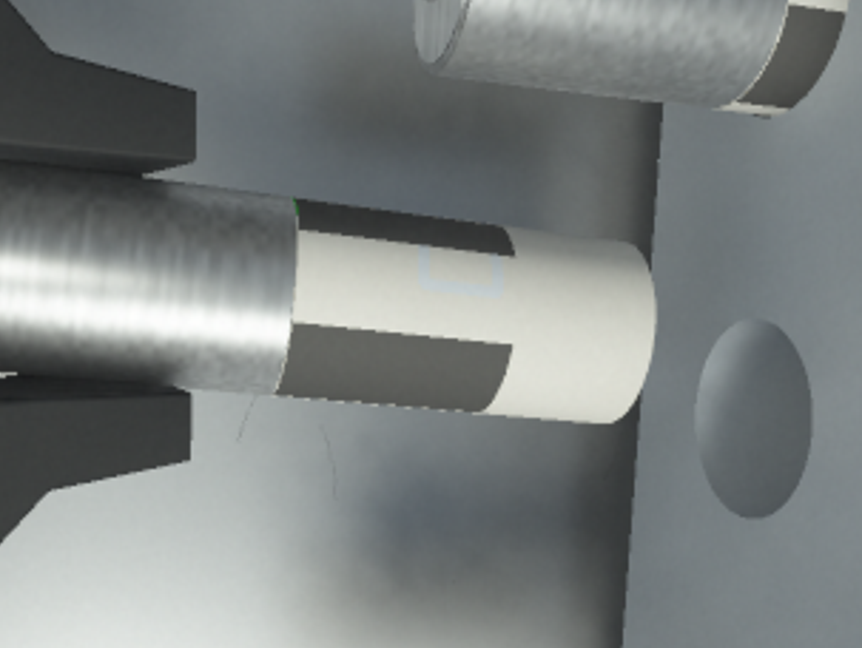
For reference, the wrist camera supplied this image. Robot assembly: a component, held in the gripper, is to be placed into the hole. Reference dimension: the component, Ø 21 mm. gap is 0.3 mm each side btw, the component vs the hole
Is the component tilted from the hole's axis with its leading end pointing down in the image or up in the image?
Down
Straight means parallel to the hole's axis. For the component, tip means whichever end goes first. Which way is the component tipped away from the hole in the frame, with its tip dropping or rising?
dropping
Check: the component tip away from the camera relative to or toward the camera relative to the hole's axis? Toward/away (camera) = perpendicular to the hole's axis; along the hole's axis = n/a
Away
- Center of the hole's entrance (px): (748, 418)
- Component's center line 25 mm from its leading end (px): (403, 310)
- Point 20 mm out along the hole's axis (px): (578, 412)
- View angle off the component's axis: 64°
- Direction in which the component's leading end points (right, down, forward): [0.96, 0.10, 0.26]
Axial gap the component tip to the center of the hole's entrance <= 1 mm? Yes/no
No
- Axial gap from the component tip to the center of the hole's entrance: 11.1 mm
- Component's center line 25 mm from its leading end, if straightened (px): (403, 321)
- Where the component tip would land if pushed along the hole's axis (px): (698, 337)
